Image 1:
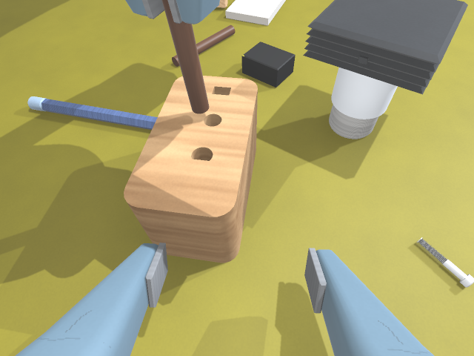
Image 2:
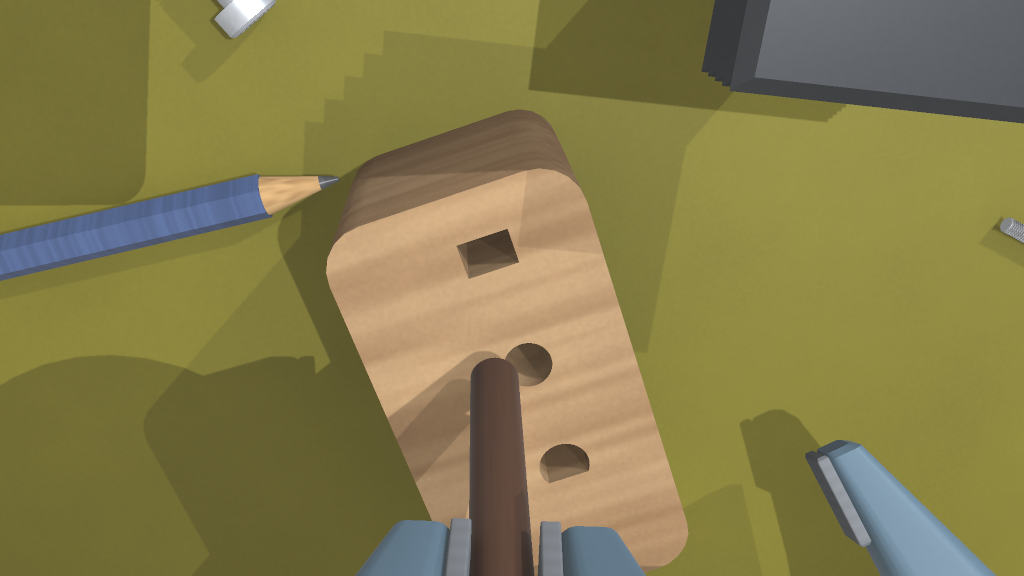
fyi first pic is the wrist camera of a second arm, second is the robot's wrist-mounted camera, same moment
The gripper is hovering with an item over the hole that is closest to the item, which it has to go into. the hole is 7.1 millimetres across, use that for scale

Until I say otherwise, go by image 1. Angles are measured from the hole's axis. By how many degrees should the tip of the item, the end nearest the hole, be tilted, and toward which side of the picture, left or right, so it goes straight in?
3° to the left
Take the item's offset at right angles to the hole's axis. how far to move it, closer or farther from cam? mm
closer, 3.2 mm
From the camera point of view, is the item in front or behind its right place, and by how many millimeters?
Behind, 3.2 mm
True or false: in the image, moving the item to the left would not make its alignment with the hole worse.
False
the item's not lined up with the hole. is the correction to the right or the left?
to the right
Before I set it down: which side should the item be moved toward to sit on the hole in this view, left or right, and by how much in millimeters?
Right, 4.0 millimeters
